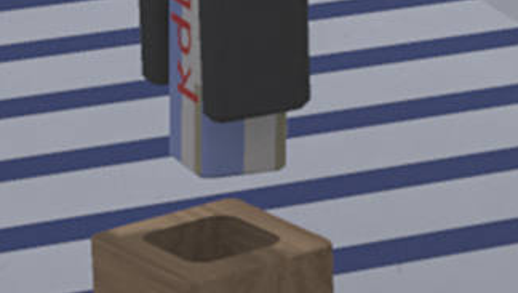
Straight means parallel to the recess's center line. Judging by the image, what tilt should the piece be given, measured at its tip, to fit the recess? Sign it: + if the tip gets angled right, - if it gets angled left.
2°
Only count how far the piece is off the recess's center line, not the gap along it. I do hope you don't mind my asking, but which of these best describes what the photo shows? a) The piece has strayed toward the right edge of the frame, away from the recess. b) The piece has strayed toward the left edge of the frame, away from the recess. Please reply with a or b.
a
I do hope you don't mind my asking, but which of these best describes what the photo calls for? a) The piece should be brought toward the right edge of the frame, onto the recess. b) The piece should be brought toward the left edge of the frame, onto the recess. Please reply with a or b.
b
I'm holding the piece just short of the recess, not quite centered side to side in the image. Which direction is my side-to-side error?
Rightward.
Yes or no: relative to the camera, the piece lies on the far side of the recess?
Yes
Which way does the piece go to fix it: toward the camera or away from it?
Toward the camera, 2.1 mm.
